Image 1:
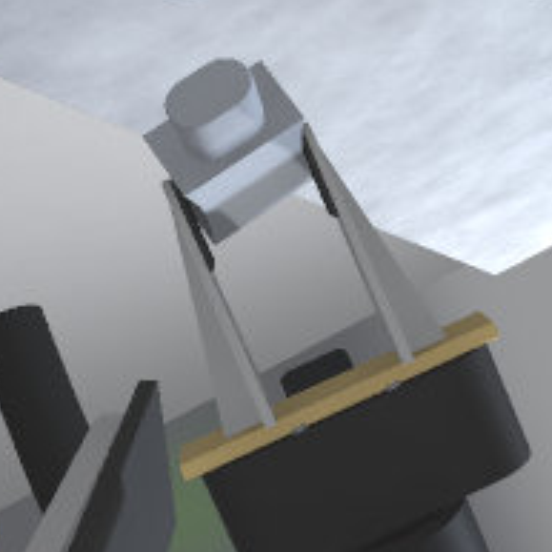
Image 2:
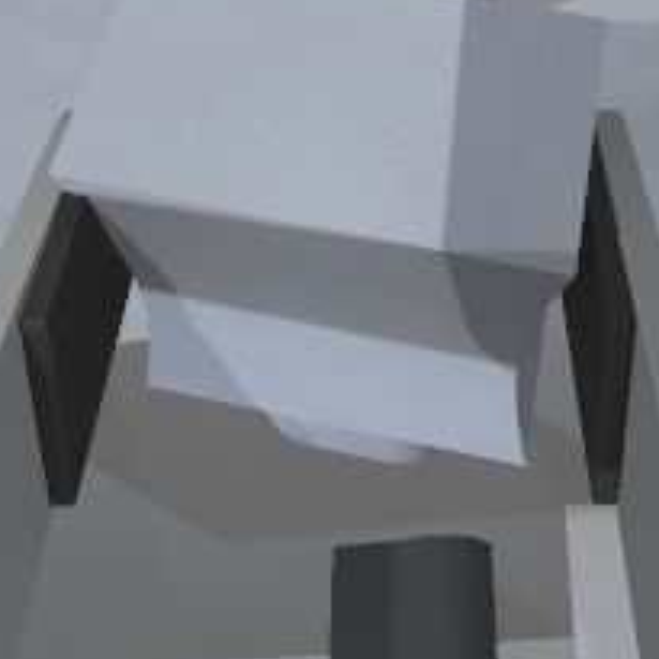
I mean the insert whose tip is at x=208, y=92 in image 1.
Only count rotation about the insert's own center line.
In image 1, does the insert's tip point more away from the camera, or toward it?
Toward
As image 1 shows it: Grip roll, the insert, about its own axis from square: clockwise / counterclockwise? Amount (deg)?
12° counterclockwise
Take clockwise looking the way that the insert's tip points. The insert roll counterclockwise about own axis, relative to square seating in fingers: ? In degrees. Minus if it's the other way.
-12
